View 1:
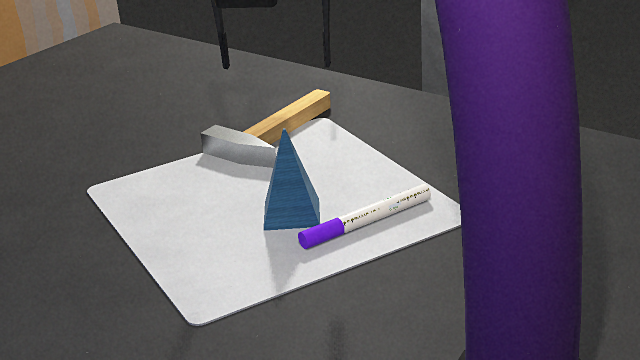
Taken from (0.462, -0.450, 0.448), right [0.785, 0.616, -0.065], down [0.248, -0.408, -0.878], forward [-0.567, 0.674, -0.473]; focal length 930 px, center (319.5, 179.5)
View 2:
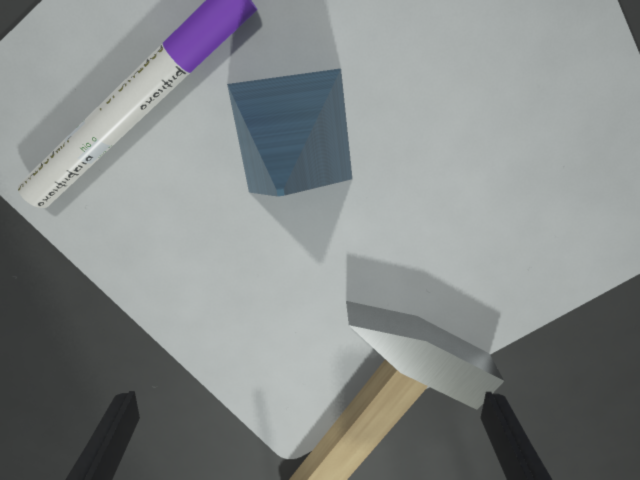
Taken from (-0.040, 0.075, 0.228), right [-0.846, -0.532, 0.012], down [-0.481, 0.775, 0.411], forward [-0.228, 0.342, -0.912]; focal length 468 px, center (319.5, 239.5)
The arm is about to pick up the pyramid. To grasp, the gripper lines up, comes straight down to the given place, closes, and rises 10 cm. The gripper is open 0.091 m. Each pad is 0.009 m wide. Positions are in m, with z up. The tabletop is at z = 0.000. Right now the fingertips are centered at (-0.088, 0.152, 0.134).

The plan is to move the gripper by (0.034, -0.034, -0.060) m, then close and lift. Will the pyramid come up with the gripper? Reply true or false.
true
